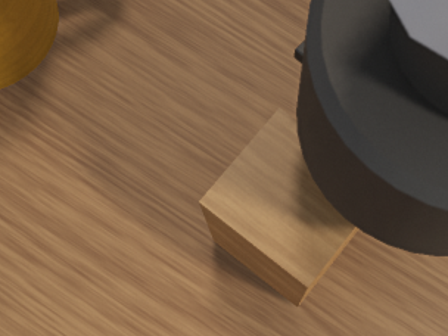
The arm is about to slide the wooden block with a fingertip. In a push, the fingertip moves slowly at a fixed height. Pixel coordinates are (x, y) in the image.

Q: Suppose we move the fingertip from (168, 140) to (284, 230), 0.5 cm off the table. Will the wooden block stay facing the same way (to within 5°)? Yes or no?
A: Yes
